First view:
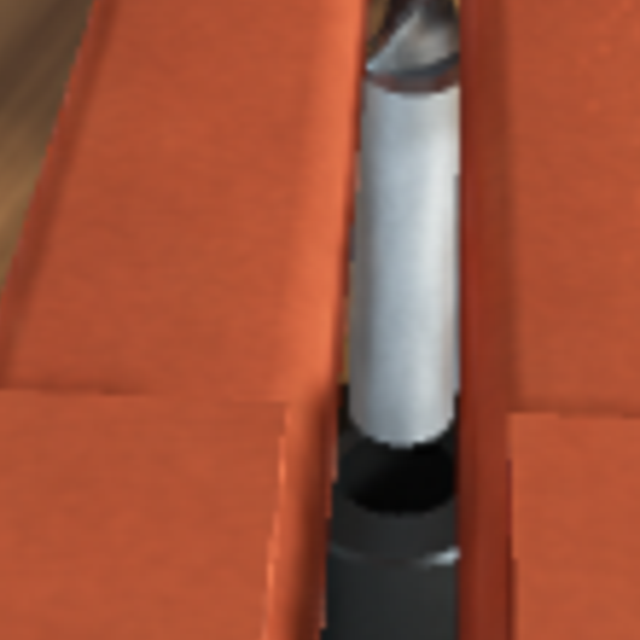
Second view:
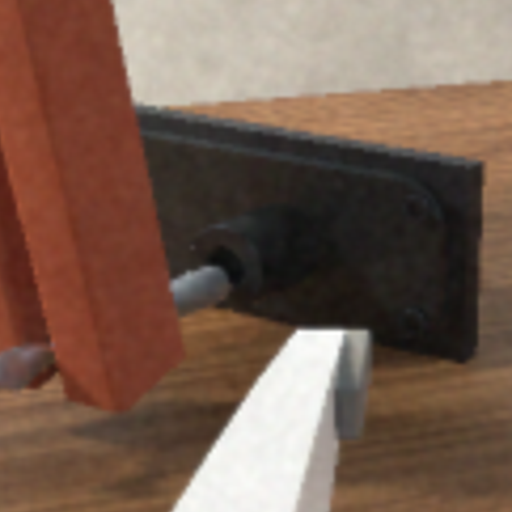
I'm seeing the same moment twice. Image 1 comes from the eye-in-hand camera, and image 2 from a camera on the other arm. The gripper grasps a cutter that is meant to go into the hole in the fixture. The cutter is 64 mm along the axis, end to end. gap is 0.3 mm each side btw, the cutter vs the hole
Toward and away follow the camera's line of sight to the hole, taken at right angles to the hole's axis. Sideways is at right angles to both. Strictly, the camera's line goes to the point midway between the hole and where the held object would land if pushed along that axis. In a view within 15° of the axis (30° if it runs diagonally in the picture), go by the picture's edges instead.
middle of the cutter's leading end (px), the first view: x=400, y=413
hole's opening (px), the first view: x=398, y=463
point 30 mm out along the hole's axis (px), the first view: x=414, y=84
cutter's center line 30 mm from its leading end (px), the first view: x=414, y=33
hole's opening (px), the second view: x=224, y=269
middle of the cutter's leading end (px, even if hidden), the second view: x=216, y=282
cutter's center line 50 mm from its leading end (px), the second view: x=30, y=363
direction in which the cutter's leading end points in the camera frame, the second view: [0.47, -0.21, 0.86]
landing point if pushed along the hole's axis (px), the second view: x=224, y=279
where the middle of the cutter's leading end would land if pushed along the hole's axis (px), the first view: x=399, y=441

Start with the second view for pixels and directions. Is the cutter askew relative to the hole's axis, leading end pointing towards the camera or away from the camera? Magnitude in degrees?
0°
